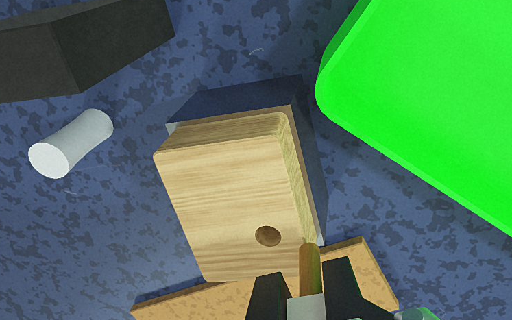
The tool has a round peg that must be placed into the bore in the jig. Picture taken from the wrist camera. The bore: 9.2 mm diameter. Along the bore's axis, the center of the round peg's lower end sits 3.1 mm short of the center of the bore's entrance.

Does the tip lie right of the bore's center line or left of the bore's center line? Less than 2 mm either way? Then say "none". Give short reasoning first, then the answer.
Tip at (309, 248), bore at (268, 236)
Gap along the axis ≈ 3.1 mm
Pushed straight in, it lands at (310, 242)
Its miss has a component of 42.2 px right
Scale that way ≈ 2.92 px/mm
Offset = 42.2 / 2.92 = 14.5 mm
=> right

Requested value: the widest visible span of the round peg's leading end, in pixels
15 px

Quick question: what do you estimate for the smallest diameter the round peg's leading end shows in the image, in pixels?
11 px

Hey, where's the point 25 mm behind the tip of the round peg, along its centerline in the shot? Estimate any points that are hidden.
(311, 311)

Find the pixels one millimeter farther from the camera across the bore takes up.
2.2
